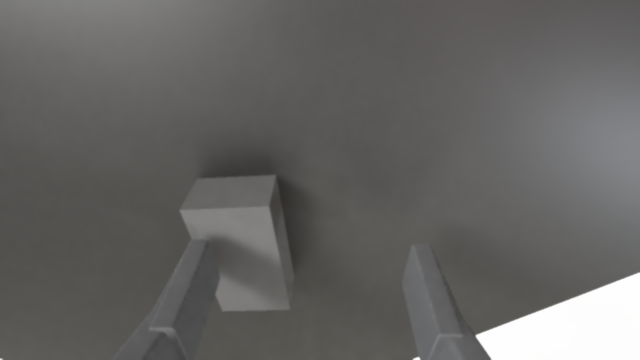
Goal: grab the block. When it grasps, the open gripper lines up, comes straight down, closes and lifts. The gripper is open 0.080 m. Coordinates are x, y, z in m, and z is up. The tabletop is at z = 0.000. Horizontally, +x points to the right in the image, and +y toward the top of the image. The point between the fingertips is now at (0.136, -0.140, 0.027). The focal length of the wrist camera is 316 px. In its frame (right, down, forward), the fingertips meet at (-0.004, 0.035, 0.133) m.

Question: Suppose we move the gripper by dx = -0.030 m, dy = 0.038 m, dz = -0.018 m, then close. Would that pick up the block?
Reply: No

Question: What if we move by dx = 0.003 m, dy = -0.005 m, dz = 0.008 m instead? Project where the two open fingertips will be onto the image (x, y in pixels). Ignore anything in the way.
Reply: (221, 283) and (416, 288)

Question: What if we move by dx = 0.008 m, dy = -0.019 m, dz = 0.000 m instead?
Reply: (242, 288) and (417, 292)
